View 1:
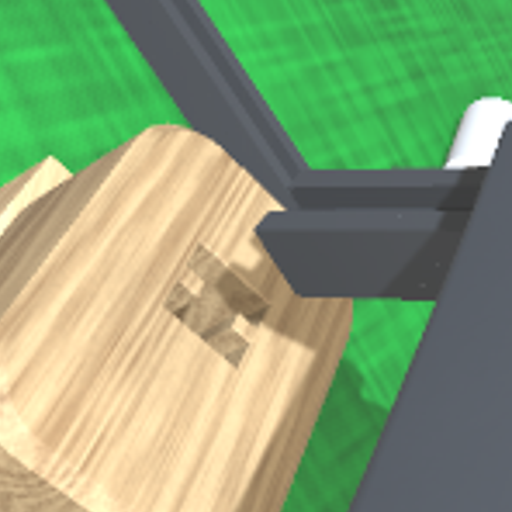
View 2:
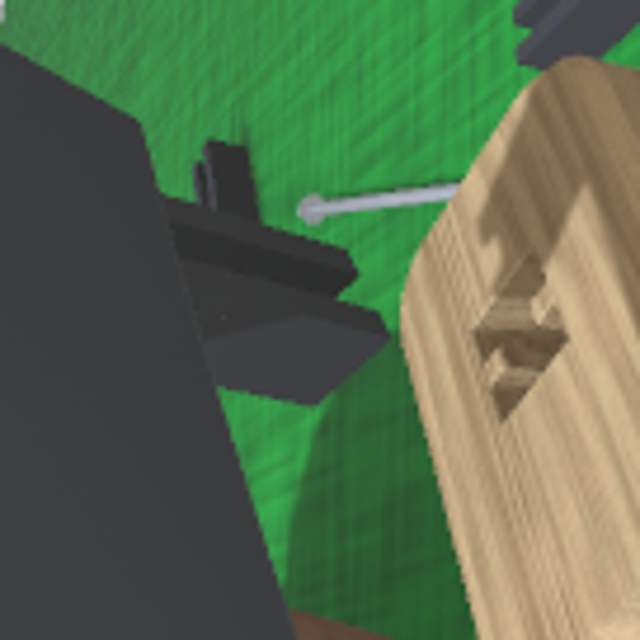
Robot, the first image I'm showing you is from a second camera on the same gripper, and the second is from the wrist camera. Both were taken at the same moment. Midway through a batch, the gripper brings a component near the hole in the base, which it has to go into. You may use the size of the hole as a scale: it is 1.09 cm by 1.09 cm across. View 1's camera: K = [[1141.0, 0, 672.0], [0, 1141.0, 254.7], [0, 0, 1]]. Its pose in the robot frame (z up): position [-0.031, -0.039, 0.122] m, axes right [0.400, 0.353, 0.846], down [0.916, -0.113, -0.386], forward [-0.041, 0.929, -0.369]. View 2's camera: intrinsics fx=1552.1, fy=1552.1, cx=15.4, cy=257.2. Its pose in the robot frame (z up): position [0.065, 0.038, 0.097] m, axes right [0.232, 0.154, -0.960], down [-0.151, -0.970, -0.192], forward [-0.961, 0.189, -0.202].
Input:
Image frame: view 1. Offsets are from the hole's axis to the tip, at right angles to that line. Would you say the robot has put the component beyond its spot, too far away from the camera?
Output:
No
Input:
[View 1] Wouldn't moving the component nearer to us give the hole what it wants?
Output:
No
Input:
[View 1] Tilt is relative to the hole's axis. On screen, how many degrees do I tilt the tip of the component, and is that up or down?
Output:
22°, down
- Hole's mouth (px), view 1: (220, 304)
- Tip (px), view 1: (296, 233)
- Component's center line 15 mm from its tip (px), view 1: (412, 234)
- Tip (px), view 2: (333, 329)
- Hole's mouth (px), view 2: (515, 334)
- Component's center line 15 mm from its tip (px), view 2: (203, 295)
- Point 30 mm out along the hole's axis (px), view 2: (180, 266)
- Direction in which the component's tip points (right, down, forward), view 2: [0.79, 0.20, 0.57]
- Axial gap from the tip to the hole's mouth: 15 mm
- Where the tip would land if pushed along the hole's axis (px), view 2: (497, 361)
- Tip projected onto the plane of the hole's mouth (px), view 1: (198, 286)
